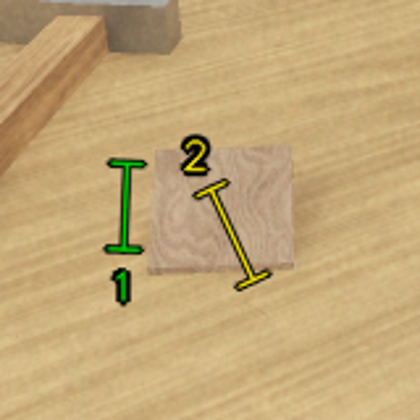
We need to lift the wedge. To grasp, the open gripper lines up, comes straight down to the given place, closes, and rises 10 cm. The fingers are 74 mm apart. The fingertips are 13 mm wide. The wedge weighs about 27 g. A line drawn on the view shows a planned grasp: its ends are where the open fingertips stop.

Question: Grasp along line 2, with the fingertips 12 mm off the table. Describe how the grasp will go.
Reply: A finger hits the wedge on the way in.
